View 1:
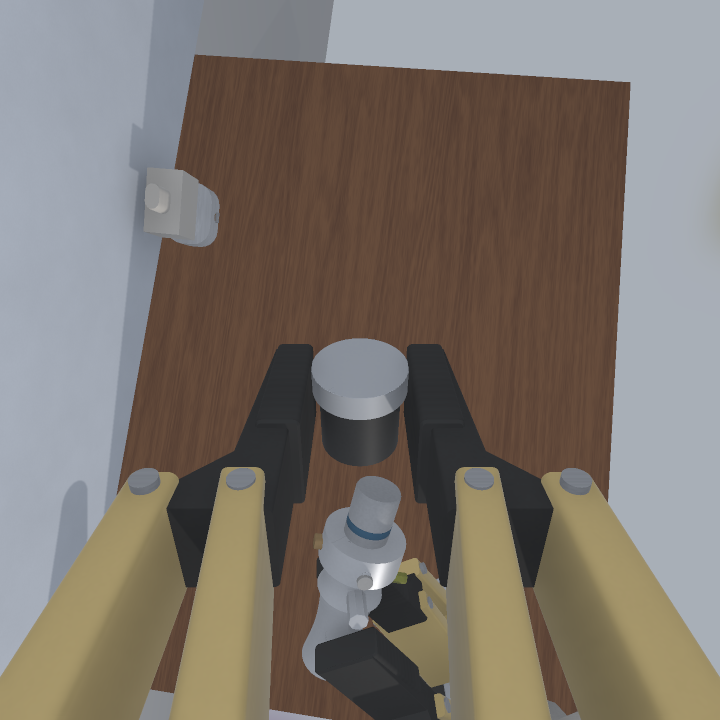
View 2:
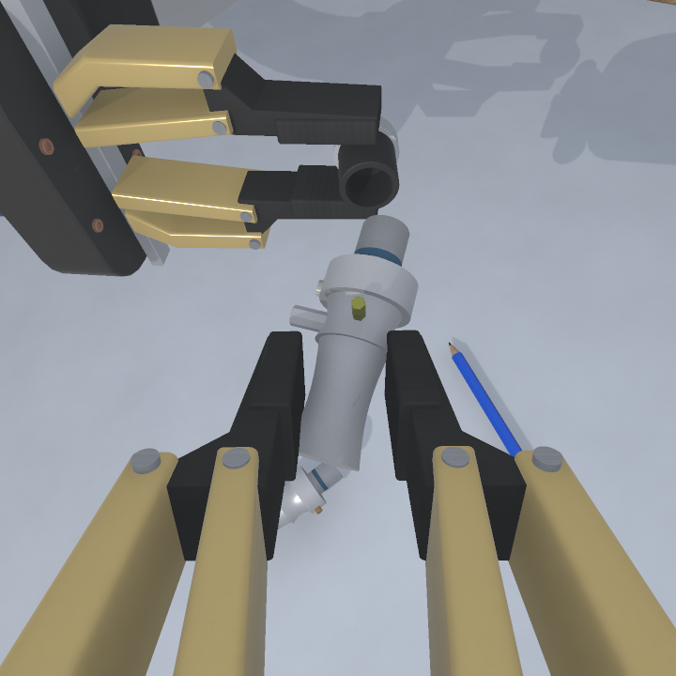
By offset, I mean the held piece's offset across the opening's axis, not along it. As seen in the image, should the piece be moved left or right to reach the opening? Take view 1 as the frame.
Left
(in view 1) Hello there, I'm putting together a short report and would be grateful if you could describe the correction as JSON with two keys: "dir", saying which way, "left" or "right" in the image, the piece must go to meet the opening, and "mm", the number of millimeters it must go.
{"dir": "left", "mm": 5.7}
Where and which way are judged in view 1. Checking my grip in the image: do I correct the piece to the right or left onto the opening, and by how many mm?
Left, 5.7 mm
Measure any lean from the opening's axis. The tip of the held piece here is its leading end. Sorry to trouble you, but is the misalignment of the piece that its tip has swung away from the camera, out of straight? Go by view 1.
Yes
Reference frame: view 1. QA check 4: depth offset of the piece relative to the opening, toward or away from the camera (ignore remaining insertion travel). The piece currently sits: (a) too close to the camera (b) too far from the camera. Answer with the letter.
b
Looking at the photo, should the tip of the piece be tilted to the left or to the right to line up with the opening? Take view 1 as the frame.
To the left.
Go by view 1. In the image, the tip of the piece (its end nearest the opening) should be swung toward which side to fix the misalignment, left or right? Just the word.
left
